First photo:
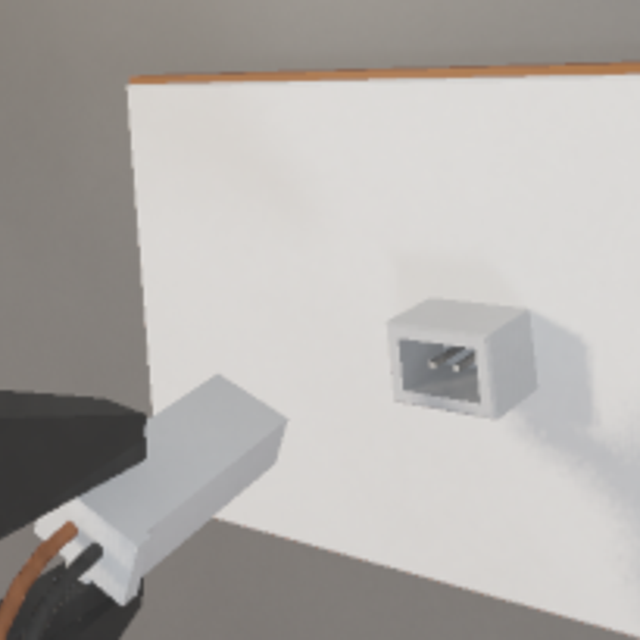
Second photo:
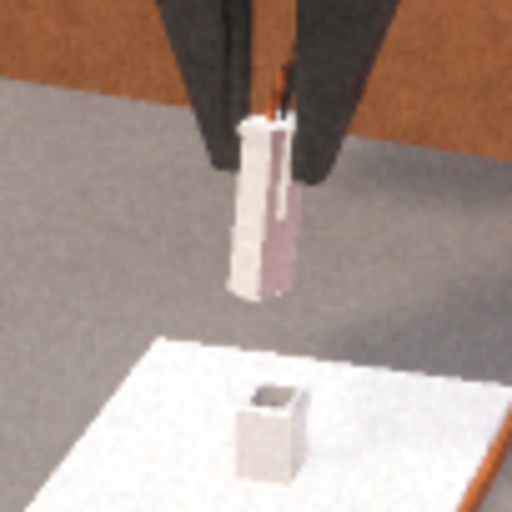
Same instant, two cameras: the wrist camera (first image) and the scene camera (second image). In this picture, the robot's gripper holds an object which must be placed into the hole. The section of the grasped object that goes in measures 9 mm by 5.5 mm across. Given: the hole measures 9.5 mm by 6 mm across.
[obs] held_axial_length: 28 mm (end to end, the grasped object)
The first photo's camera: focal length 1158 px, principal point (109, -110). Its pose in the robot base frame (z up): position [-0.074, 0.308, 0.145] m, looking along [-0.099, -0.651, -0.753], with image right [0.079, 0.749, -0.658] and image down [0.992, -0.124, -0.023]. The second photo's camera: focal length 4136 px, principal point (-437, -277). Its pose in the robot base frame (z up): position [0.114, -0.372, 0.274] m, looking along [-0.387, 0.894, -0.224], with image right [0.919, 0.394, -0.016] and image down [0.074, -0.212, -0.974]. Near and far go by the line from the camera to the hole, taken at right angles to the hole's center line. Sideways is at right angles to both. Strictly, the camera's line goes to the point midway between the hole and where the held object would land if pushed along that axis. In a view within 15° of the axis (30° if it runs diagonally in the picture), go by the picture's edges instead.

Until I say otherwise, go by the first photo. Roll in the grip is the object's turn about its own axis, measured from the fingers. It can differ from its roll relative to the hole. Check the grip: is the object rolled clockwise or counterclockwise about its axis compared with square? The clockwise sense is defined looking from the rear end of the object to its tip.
clockwise

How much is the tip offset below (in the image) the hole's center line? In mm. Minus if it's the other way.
-5.9

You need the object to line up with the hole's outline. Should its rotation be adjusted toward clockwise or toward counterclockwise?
It should be adjusted toward counterclockwise.

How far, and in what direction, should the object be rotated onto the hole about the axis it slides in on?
24 degrees counterclockwise

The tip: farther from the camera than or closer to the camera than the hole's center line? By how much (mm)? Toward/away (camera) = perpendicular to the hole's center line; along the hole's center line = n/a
9.9 mm farther

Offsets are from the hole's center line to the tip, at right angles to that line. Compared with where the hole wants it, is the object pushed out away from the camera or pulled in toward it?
Pushed out

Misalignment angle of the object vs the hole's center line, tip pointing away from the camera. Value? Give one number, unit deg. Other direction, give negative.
1
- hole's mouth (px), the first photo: (438, 370)
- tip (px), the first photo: (247, 416)
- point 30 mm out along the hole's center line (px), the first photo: (298, 461)
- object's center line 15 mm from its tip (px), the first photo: (168, 476)
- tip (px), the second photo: (260, 292)
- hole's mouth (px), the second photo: (272, 396)
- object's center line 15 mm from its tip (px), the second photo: (268, 200)
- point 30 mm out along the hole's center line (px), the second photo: (276, 219)
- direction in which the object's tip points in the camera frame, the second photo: [-0.06, 0.98, 0.19]
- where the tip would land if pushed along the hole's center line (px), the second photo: (257, 422)
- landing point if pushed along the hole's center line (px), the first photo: (350, 359)

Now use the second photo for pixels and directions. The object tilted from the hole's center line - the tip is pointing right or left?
left

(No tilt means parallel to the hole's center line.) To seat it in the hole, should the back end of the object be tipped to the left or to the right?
left
